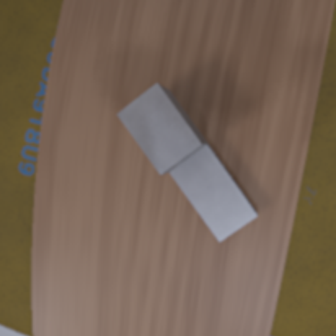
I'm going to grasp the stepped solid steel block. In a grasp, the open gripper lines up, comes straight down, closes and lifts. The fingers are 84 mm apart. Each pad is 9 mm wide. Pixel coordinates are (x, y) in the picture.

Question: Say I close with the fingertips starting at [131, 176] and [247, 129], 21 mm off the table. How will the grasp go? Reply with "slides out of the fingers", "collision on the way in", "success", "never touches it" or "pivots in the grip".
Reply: success
